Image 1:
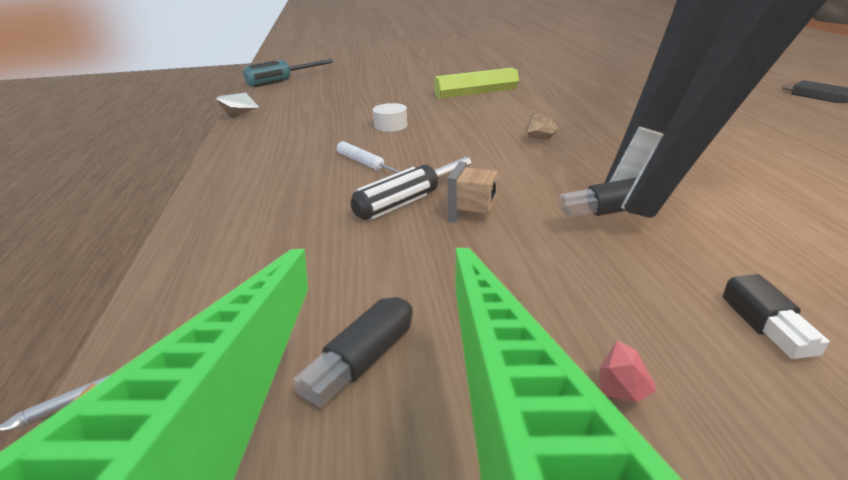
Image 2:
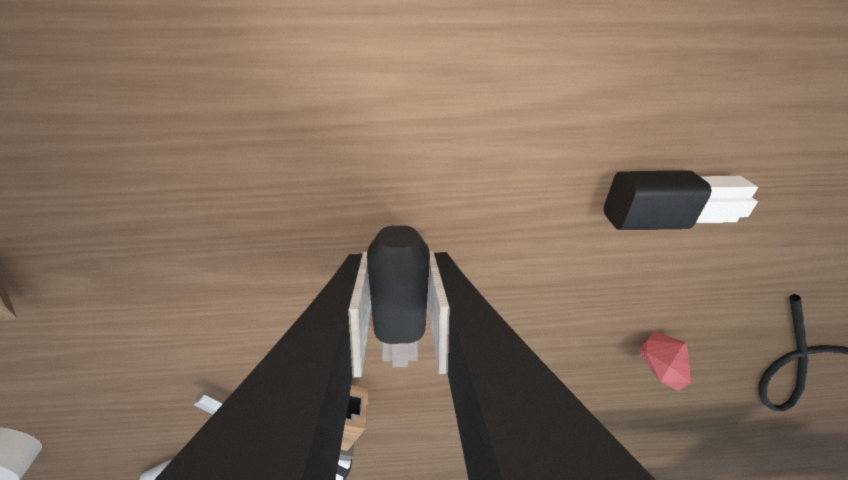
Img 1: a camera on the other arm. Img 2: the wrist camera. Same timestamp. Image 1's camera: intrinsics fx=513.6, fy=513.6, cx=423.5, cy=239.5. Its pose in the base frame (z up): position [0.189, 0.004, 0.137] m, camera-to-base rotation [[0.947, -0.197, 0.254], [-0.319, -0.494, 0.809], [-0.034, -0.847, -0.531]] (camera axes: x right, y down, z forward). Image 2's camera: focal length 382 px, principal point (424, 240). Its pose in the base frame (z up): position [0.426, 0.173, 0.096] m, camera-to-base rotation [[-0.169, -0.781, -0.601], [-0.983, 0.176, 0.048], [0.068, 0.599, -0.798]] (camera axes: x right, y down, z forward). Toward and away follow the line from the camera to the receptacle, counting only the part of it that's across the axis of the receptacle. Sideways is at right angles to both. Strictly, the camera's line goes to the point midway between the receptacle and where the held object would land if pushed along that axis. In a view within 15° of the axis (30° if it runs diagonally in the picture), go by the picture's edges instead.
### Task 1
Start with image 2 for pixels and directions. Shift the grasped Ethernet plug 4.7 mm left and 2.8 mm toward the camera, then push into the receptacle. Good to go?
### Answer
No. Swing the grasped Ethernet plug's rear end 20 deg right and 19 deg away from the camera, pivoting on its tip. Then make that move, and slide it straight in.

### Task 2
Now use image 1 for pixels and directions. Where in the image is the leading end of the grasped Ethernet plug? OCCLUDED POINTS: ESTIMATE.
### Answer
(562, 206)

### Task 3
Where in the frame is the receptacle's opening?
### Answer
(493, 192)

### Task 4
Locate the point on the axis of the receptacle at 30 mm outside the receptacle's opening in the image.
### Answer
(552, 199)

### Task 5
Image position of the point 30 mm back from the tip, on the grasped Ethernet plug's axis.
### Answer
(622, 195)

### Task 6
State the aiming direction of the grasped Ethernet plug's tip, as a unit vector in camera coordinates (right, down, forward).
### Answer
[-0.98, 0.18, -0.04]

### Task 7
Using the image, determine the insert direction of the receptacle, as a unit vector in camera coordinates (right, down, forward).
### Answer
[-0.94, -0.15, 0.30]

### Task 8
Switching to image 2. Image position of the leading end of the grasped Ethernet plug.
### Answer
(400, 352)

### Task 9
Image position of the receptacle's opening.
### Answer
(345, 403)

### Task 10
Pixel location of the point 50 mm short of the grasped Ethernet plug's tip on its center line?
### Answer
(398, 243)

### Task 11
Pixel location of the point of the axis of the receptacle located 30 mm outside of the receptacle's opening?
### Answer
(378, 358)

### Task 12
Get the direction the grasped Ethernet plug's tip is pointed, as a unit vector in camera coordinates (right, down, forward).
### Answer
[-0.03, 0.74, 0.67]

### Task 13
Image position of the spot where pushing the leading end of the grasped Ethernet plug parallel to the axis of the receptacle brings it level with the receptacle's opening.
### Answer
(359, 406)

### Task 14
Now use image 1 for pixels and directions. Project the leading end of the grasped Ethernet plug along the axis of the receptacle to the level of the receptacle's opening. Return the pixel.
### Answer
(491, 197)

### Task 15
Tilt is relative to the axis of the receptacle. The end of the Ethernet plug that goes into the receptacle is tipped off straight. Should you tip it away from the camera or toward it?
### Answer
away

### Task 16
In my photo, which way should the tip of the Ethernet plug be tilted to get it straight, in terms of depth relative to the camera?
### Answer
Away from the camera
